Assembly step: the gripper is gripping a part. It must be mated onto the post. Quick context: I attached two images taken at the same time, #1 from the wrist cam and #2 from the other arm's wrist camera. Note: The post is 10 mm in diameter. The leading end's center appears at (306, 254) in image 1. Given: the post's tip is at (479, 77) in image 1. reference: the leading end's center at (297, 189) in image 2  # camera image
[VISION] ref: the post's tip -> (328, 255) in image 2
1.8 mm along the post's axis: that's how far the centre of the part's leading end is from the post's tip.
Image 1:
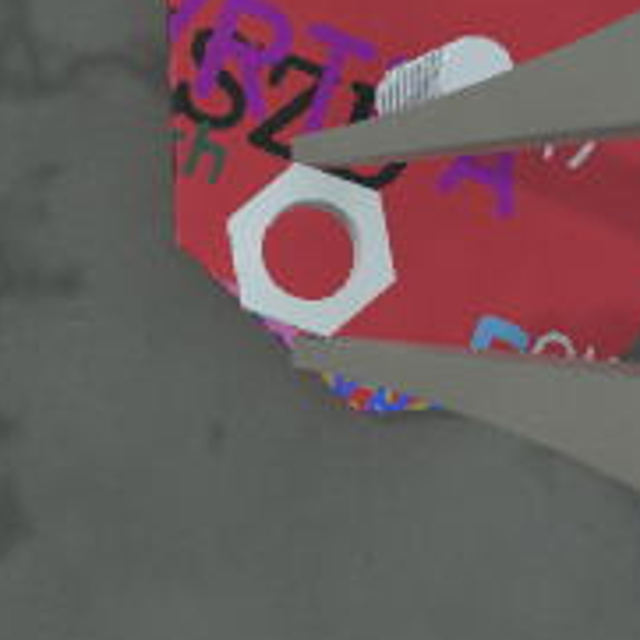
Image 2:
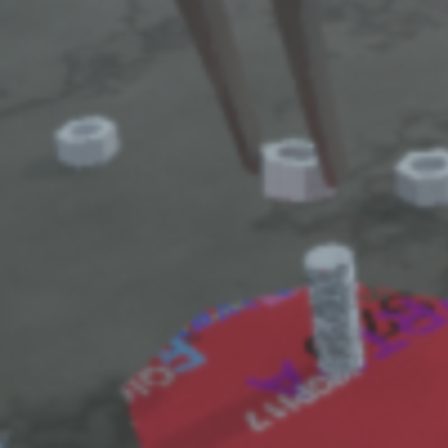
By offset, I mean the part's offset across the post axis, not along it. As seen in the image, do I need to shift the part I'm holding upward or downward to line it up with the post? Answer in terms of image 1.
upward
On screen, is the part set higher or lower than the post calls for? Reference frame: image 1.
lower
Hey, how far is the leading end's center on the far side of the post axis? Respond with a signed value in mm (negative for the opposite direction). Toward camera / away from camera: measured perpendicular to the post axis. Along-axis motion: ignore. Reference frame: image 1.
-24.6
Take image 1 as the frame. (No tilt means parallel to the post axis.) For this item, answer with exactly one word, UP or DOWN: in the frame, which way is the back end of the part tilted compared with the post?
UP
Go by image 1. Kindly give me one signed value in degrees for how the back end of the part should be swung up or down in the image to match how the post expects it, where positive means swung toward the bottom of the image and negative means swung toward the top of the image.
+6°
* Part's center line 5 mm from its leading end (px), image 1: (309, 251)
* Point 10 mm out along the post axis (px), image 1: (510, 67)
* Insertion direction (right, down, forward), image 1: [-0.11, 0.00, 0.99]
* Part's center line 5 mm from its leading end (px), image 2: (298, 167)
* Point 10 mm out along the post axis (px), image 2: (323, 212)
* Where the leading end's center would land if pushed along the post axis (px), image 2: (298, 196)
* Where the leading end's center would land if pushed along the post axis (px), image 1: (302, 254)
